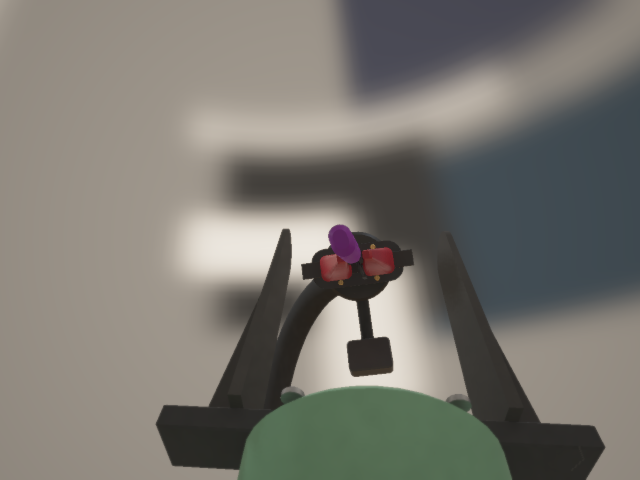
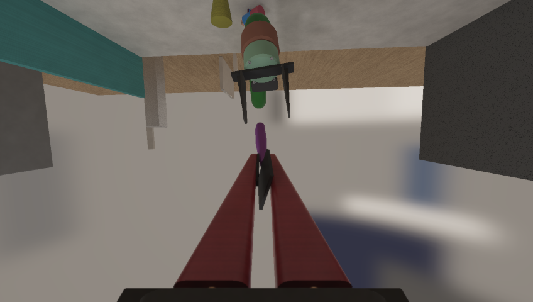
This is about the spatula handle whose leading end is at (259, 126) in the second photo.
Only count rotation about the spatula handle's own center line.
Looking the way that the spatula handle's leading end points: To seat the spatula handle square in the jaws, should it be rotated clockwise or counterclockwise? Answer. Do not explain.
counterclockwise

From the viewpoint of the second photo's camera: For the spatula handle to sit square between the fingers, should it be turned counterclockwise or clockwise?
counterclockwise
